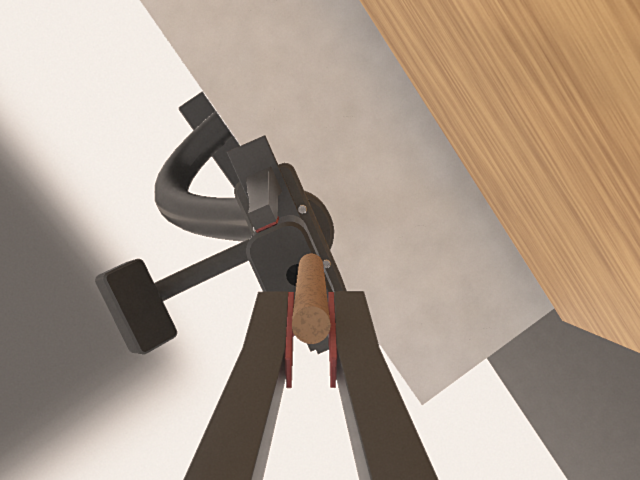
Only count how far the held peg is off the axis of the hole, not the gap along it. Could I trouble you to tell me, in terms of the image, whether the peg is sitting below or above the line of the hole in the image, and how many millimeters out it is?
Above, 10 mm
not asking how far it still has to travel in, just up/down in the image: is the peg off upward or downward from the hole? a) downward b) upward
b
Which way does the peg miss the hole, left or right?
right
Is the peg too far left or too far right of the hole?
right
